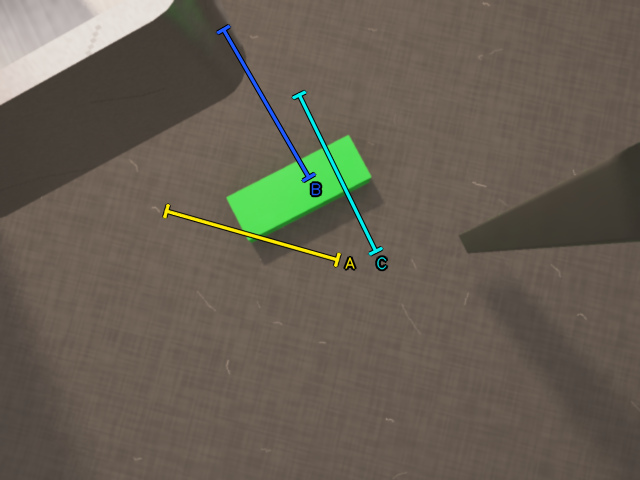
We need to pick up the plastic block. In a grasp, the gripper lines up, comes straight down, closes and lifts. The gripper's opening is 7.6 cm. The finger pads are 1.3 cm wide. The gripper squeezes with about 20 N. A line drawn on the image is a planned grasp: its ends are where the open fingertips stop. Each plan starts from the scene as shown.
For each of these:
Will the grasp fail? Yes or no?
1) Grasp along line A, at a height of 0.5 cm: Yes
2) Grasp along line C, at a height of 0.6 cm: No
